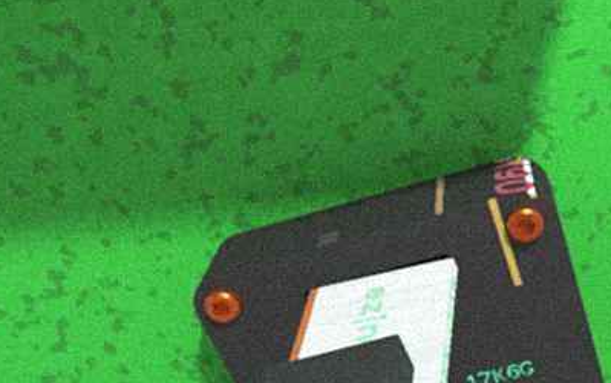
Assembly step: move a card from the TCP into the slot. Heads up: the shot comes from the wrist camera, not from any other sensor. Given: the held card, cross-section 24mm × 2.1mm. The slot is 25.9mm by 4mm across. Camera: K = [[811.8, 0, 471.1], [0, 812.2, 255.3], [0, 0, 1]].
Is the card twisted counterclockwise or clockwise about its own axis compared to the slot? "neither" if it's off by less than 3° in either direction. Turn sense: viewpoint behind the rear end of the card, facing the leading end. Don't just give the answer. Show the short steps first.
Across its leading end, its midline runs from [314, 293] to [455, 262]
Matched to the slot, that would run from [313, 292] to [455, 264]
So it's rolled about 1° counterclockwise
Final answer: neither
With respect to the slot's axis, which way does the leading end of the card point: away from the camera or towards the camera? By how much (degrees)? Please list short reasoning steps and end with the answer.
Leading end at [383, 278]
10 mm back along its center line: [374, 322]
If it were straight, that would be at [377, 313]
The difference has a component of 9.9 px away from the camera
At about 5.63 px/mm, that's 9.9 / 5.63 = 1.8 mm
Its rear end leans asin(1.8 / 10) = 10° that way, so its leading end points towards the camera
Final answer: towards, 10°
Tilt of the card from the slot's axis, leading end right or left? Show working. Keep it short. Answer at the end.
Leading end at [383, 278]
10 mm back along its center line: [374, 322]
If it were straight, that would be at [377, 313]
The difference has a component of 2.2 px left
At about 6.82 px/mm, that's 2.2 / 6.82 = 0.3 mm
Its rear end leans asin(0.3 / 10) = 2° that way, so its leading end points right
Final answer: right
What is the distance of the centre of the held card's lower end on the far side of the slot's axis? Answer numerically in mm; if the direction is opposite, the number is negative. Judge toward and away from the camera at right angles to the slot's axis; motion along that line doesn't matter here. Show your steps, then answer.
Leading end at [383, 278], slot at [377, 284]
Gap along the axis ≈ 6.9 mm
Pushed straight in, it lands at [386, 257]
Its miss has a component of 28.2 px towards the camera
Scale that way ≈ 5.16 px/mm
Offset = 28.2 / 5.16 = 5.5 mm
Final answer: -5.5
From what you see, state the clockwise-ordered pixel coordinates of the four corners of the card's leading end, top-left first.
[311, 289], [452, 257], [457, 267], [316, 298]
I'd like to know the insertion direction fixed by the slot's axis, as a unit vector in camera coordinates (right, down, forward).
[-0.02, -0.49, 0.87]
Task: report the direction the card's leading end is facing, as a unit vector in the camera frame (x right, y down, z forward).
[0.05, -0.63, 0.78]
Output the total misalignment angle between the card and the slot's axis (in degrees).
10°
